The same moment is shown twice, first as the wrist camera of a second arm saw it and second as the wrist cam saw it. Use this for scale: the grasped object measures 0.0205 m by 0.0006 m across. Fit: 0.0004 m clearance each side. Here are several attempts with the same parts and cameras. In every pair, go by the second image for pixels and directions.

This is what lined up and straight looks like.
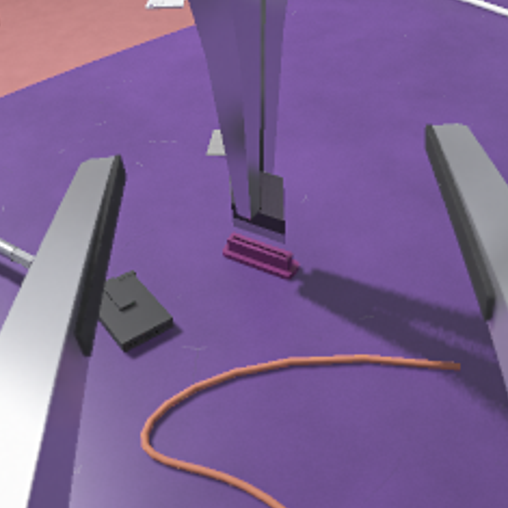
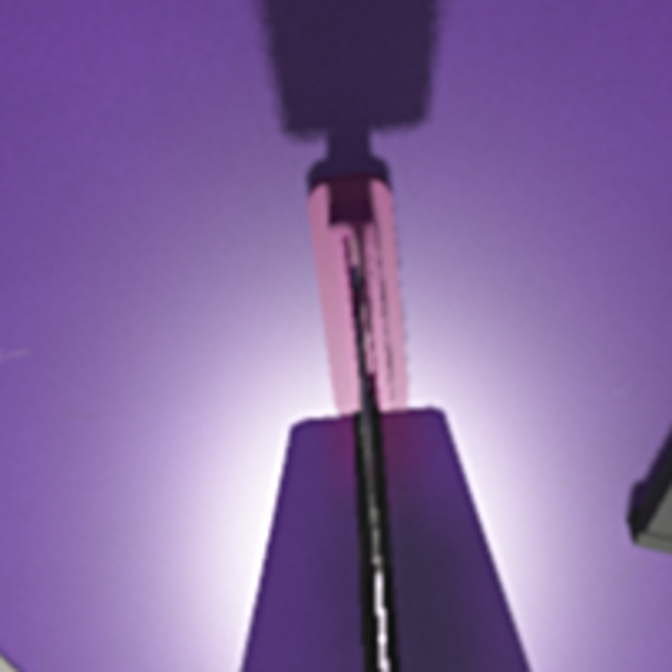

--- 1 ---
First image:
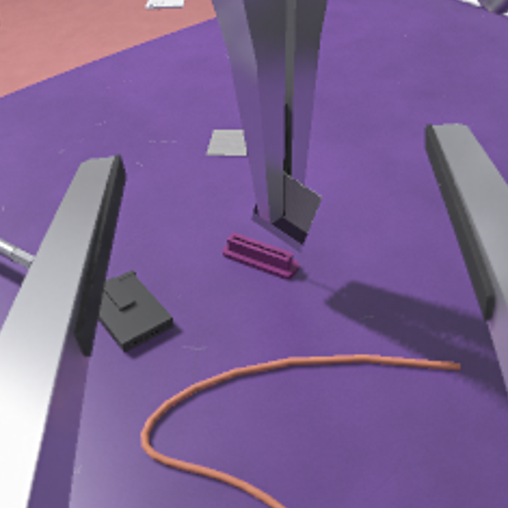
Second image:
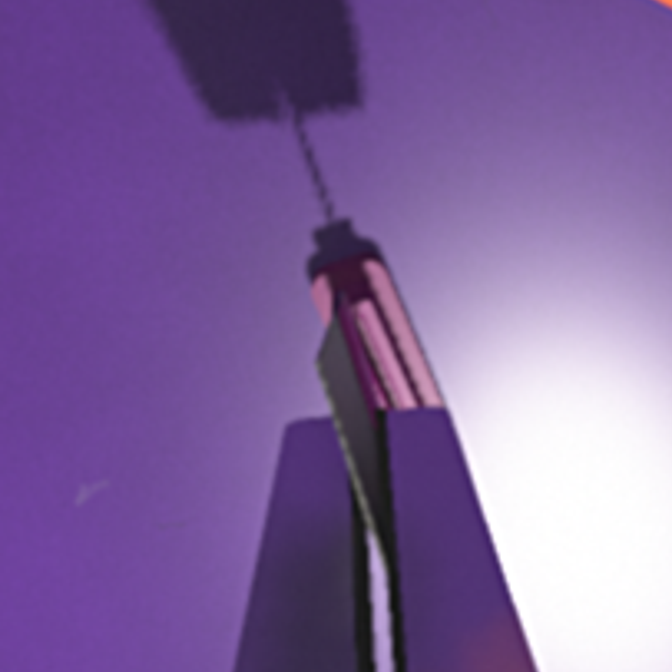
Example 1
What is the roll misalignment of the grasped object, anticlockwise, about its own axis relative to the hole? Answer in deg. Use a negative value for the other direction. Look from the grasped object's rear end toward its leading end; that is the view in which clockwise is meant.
-4

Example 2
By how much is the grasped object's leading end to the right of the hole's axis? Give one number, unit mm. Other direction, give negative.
-2

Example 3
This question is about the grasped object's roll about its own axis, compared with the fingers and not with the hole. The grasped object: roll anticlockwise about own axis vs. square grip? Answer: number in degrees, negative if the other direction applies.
12

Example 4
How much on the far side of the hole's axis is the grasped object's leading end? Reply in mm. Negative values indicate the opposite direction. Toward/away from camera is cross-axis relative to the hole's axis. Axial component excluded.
-7
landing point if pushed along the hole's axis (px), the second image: [369, 348]
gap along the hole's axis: 8 mm

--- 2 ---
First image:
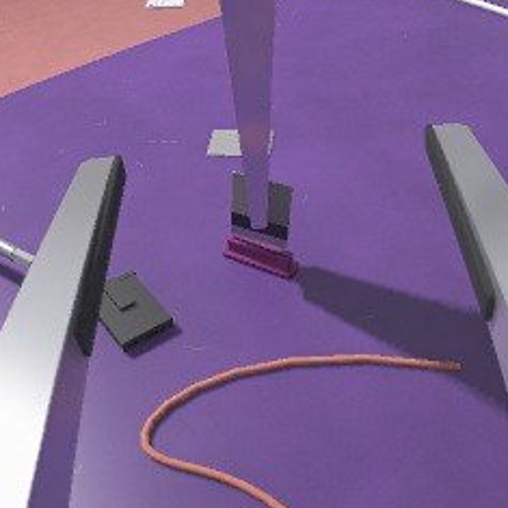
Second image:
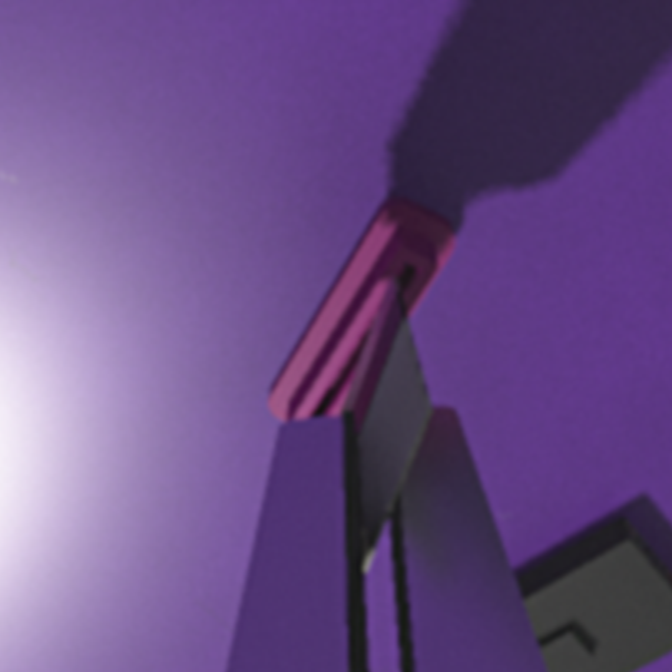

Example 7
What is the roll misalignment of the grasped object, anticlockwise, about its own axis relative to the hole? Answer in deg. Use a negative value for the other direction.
10

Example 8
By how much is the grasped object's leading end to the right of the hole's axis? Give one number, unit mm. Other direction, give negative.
0

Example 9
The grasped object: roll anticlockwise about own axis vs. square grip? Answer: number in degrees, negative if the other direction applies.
-24

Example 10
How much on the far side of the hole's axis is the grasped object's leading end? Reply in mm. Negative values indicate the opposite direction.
0
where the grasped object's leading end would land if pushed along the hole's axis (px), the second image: [359, 353]
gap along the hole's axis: 3 mm

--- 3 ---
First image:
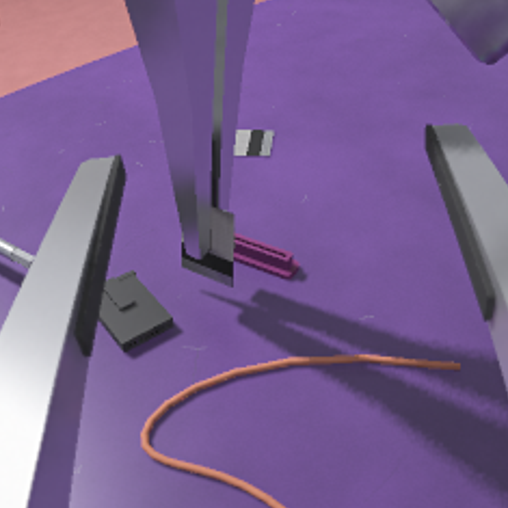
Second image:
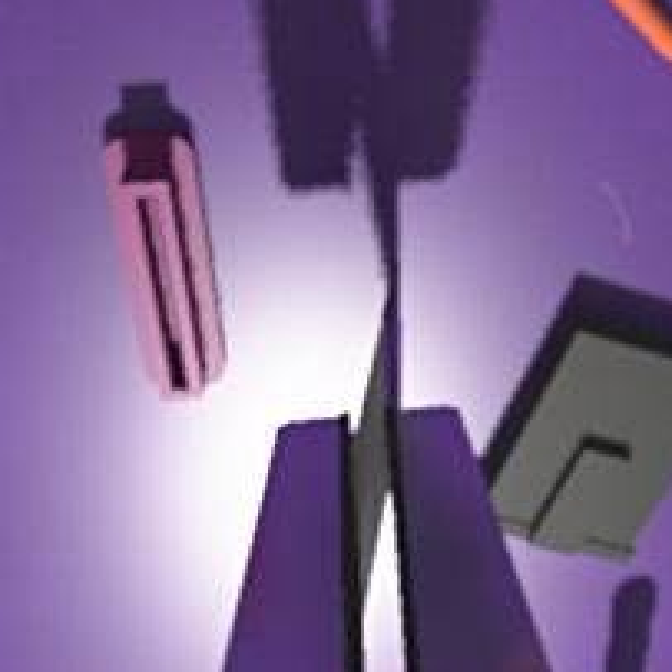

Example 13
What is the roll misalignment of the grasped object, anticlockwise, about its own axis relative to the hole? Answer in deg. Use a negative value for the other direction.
-2

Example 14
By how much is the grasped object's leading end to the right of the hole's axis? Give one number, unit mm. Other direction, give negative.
23

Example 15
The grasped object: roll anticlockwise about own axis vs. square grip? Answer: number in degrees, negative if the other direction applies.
-4

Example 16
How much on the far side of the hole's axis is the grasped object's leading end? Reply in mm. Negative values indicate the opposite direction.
5
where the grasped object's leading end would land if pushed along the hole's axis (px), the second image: [398, 345]
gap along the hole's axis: 1 mm
